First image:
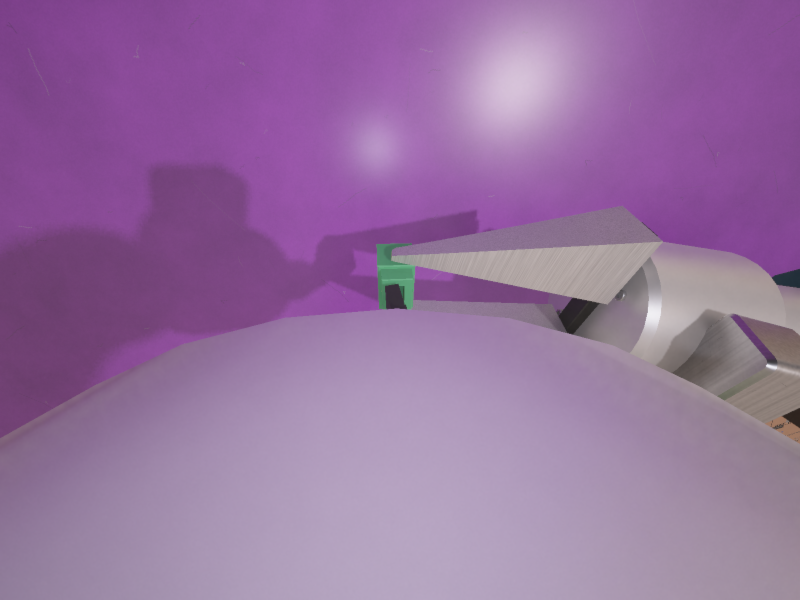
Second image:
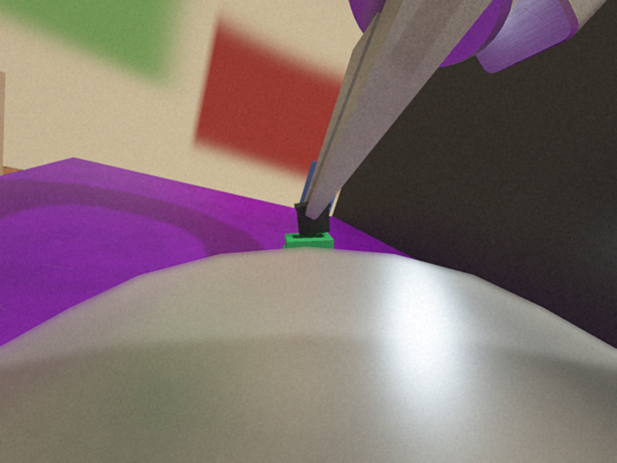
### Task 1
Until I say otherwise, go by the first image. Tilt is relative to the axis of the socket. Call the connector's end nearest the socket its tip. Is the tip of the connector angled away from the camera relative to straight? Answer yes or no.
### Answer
no
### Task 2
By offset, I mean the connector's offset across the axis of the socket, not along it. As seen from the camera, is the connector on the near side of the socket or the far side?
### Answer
near
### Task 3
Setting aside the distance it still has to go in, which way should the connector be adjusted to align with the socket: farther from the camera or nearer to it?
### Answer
Farther
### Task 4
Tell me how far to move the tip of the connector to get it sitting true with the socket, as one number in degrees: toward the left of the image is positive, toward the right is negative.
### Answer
-8.4°
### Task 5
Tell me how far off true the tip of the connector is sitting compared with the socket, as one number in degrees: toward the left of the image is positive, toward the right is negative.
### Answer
8.4°
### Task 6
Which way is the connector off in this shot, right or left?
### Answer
It's off to the left.
